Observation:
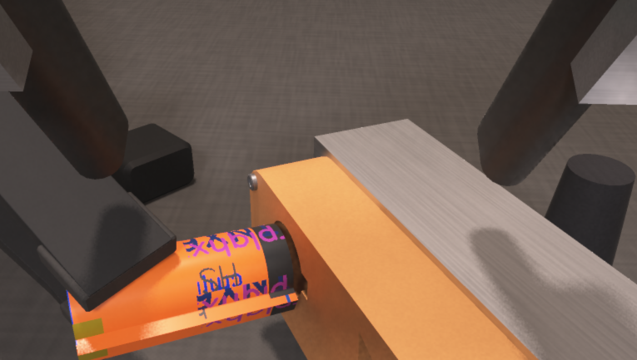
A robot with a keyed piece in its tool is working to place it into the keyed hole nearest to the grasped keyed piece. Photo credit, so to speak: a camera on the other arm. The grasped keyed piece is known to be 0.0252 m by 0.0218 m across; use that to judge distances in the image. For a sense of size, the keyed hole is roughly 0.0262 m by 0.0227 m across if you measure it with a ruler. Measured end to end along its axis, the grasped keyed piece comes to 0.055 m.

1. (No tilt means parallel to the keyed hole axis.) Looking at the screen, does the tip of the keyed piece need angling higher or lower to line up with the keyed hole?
Higher
